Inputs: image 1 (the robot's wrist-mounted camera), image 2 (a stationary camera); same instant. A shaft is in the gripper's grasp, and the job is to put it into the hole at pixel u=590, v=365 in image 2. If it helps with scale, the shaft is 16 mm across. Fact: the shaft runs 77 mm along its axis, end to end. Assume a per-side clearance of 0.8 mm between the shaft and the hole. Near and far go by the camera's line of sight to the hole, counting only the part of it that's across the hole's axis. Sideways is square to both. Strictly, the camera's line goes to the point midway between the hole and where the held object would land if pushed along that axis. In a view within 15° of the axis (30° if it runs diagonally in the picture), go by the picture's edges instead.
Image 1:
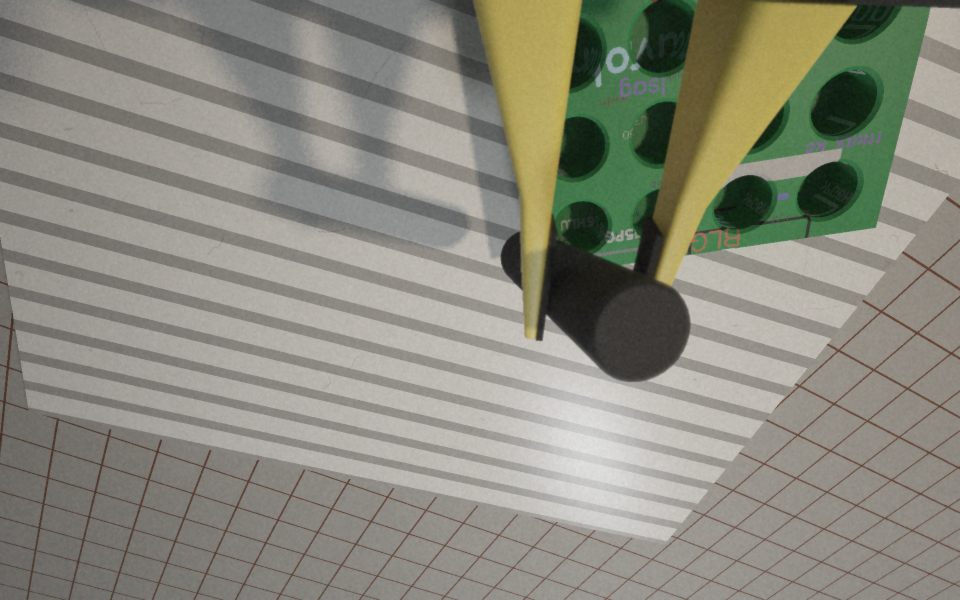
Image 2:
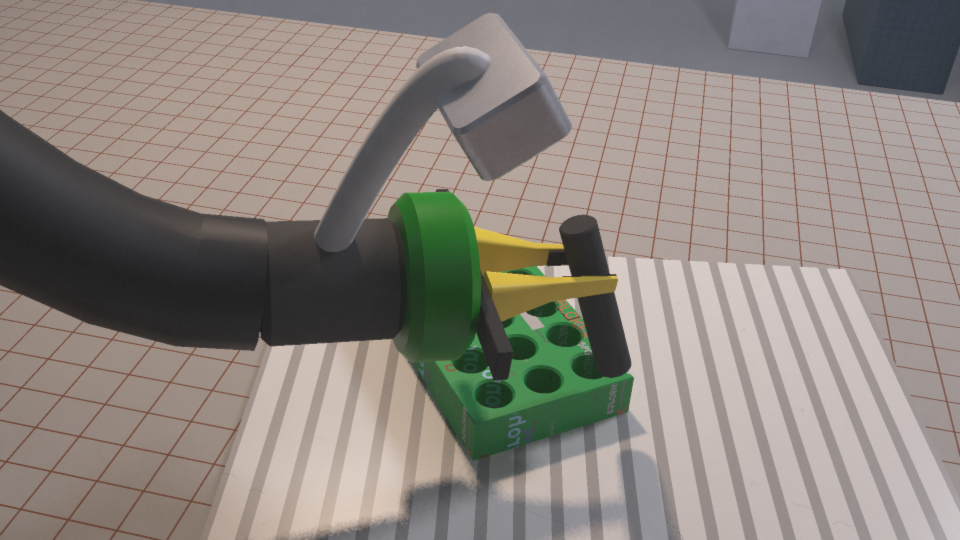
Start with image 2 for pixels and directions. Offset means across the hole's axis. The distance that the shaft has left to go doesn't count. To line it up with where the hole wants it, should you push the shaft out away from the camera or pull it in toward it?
Push out

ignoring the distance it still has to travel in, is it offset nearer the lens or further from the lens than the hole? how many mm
nearer the lens, 15 mm

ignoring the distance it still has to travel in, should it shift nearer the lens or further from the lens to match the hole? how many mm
further from the lens, 15 mm

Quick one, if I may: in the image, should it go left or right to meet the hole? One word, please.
left

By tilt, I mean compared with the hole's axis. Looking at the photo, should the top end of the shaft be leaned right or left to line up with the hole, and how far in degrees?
Right, 17.8°
